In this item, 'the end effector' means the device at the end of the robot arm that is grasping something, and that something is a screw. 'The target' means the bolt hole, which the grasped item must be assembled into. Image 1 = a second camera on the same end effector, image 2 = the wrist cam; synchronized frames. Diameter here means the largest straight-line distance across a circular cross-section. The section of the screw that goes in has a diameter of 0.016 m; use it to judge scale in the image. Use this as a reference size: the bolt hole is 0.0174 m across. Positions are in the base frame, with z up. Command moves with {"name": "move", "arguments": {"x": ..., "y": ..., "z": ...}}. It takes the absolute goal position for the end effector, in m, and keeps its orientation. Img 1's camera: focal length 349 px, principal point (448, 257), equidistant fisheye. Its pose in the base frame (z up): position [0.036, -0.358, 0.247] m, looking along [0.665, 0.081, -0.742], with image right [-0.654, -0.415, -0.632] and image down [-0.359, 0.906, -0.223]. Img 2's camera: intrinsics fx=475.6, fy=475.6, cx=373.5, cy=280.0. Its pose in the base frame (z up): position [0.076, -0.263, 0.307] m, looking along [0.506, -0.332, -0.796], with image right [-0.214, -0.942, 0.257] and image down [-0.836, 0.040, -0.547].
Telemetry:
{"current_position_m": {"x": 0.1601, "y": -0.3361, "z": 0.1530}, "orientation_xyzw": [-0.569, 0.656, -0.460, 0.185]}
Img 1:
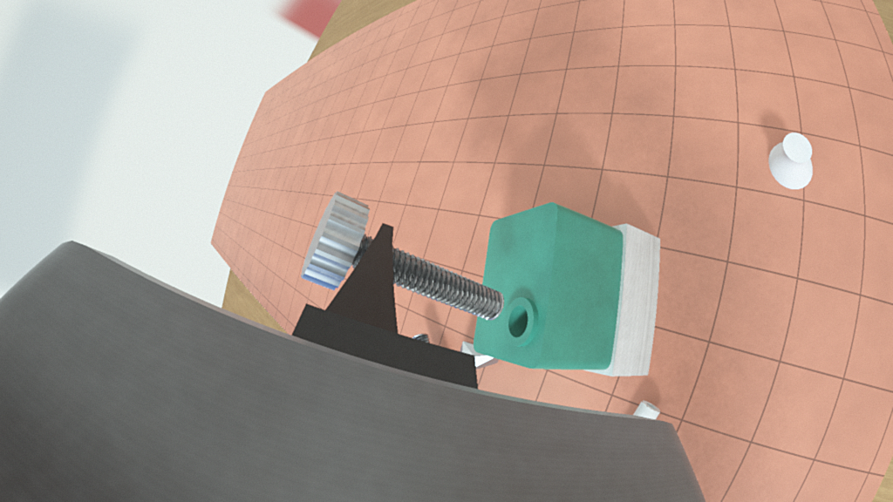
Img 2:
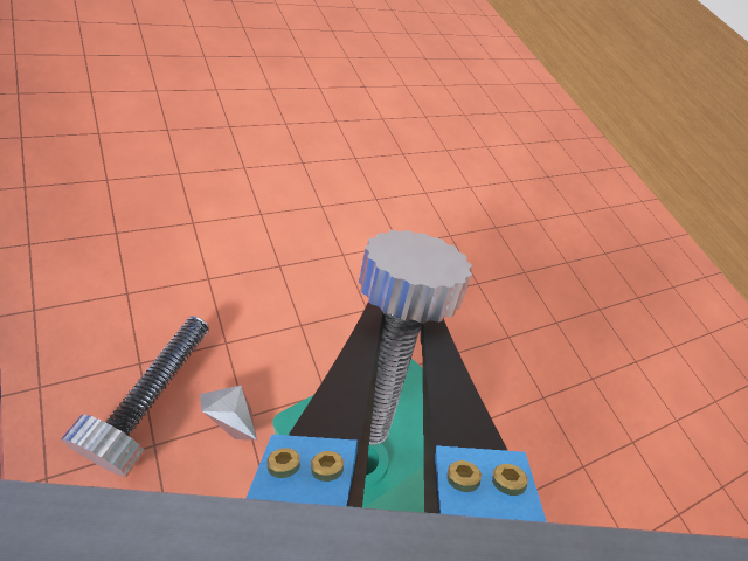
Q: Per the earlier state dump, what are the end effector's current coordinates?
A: {"x": 0.1601, "y": -0.3361, "z": 0.1530}

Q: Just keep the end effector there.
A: {"name": "move", "arguments": {"x": 0.1601, "y": -0.3361, "z": 0.1530}}

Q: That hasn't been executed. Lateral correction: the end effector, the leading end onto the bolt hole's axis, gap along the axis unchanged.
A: {"name": "move", "arguments": {"x": 0.1581, "y": -0.3303, "z": 0.1529}}

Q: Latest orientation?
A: [-0.569, 0.656, -0.460, 0.185]
